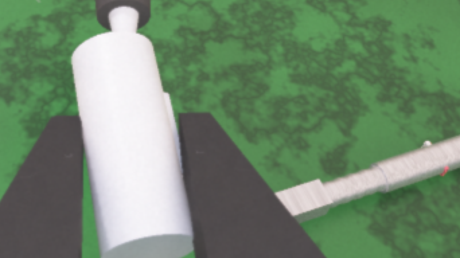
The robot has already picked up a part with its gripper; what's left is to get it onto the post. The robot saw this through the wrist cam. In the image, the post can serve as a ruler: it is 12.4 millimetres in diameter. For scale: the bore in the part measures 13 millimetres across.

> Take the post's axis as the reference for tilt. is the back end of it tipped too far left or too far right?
right

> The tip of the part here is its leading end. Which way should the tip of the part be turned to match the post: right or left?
Right

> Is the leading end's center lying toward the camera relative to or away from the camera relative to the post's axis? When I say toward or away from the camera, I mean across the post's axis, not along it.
toward

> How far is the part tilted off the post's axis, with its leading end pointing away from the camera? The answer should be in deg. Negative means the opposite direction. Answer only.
-3

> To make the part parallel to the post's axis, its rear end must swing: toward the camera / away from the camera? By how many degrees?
toward, 3°
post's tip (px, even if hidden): (124, 44)
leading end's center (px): (112, 53)
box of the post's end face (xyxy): [115, 38, 134, 49]
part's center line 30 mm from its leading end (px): (140, 206)
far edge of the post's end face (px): (125, 49)
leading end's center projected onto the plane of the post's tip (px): (111, 34)
